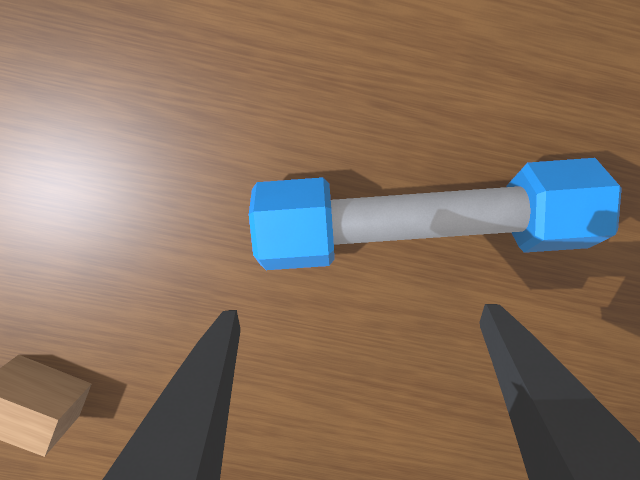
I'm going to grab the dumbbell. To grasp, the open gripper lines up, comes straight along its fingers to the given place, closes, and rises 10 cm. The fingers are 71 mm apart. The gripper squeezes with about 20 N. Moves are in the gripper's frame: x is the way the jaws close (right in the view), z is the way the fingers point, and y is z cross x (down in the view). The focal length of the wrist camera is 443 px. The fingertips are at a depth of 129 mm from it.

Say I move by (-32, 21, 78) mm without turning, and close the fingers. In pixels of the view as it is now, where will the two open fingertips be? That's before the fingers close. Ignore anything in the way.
(198, 222) and (352, 218)

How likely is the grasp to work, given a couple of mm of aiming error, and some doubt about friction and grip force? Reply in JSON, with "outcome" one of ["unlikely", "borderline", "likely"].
{"outcome": "unlikely"}
